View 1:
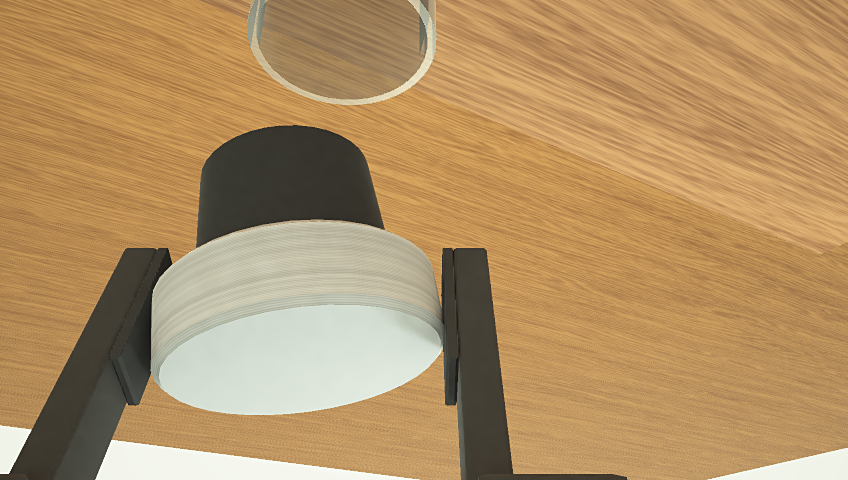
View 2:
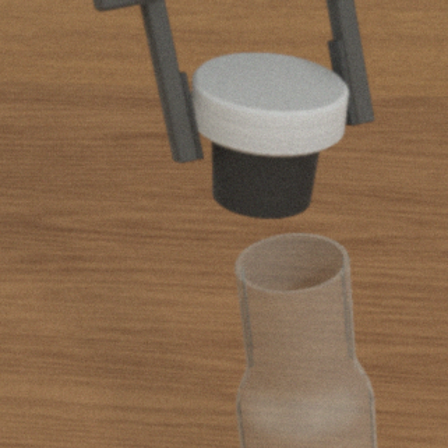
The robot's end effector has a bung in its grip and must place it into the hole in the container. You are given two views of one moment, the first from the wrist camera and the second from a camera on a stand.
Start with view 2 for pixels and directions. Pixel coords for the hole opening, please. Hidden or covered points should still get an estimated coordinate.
[292, 262]

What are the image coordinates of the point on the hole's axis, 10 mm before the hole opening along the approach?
[289, 231]

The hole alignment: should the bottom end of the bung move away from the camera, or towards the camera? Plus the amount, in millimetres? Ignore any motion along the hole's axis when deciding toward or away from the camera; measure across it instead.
Away, 7 mm

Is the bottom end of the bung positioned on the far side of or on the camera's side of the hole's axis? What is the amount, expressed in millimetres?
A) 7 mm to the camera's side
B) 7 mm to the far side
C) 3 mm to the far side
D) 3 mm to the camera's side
A

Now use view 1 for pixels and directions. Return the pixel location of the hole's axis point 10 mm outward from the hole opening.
[339, 85]

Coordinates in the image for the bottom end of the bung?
[286, 179]

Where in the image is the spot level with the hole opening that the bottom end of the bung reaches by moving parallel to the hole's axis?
[299, 63]

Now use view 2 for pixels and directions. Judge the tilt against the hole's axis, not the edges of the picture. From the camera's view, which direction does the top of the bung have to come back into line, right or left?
Left

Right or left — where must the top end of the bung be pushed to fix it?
It must be pushed to the left.

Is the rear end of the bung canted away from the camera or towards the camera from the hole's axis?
Away

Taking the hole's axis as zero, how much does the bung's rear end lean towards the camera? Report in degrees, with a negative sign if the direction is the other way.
-2.9

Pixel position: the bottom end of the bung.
[261, 196]

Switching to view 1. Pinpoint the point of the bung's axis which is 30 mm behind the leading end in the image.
[303, 349]

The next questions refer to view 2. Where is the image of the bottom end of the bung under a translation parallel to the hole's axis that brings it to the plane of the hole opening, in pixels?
[270, 277]

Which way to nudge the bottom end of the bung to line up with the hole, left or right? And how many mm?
Right, 7 mm

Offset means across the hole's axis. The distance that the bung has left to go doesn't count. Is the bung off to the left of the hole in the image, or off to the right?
It's off to the left.

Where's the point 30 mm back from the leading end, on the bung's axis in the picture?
[270, 91]

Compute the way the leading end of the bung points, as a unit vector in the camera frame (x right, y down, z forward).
[-0.11, 0.79, 0.60]

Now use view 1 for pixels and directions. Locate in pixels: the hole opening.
[342, 42]
